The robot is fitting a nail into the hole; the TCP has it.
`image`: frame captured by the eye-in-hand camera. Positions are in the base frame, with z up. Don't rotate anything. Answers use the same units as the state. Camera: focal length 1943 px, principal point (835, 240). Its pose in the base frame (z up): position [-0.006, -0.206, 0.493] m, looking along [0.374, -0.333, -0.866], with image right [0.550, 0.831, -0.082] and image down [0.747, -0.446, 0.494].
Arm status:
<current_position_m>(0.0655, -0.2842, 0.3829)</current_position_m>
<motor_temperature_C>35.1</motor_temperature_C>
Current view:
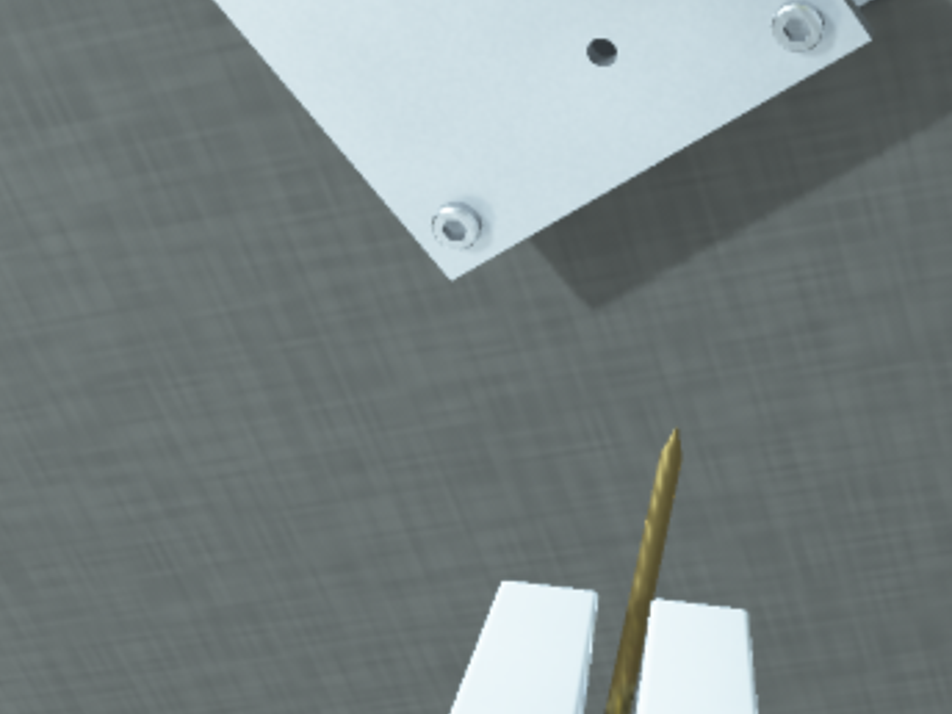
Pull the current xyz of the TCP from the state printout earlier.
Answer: (0.0655, -0.2842, 0.3829)
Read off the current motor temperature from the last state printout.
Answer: 35.1 C
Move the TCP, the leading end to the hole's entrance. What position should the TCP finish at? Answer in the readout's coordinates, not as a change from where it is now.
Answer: (0.0478, -0.2912, 0.3308)
